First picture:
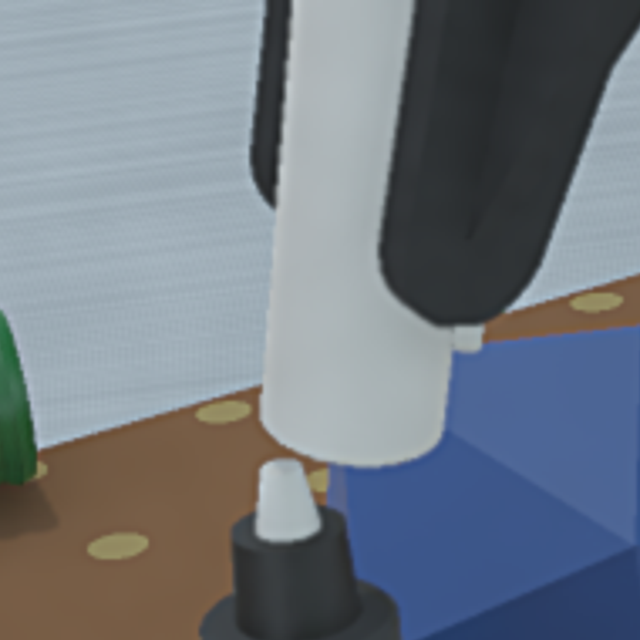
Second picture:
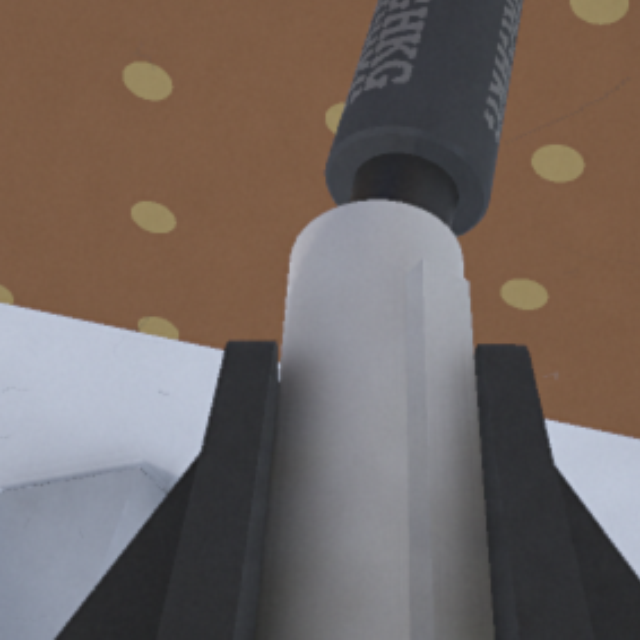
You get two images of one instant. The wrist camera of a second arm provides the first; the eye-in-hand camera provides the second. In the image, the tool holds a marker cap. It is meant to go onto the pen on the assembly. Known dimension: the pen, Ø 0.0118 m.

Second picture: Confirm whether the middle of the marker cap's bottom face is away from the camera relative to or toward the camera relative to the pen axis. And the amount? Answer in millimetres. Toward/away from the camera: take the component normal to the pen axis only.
toward, 7.7 mm

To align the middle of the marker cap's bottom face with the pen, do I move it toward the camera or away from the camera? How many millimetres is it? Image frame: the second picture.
away, 7.7 mm
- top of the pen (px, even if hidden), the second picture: (379, 298)
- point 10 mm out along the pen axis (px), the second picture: (359, 383)
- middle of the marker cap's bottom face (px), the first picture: (351, 423)
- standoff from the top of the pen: 1.8 mm
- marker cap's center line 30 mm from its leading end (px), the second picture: (372, 555)
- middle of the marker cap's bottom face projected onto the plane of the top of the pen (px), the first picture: (353, 441)
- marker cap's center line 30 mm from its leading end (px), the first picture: (384, 103)

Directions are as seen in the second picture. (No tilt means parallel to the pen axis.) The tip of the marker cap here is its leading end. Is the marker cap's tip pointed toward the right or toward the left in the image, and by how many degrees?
Toward the left, 10°

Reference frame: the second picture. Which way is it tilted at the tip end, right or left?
left
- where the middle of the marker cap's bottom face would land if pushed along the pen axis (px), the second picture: (380, 247)
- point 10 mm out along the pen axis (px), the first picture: (269, 361)
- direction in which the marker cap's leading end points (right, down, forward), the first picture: [-0.10, 0.79, 0.61]
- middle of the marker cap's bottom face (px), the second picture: (376, 262)

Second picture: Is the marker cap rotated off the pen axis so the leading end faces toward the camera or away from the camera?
away

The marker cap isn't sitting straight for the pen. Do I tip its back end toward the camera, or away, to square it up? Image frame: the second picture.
Away
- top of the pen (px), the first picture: (281, 467)

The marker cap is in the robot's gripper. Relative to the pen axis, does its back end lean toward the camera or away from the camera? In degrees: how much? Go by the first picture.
toward, 6 degrees

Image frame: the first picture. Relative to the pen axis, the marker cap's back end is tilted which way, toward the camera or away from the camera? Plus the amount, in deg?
toward, 6 degrees
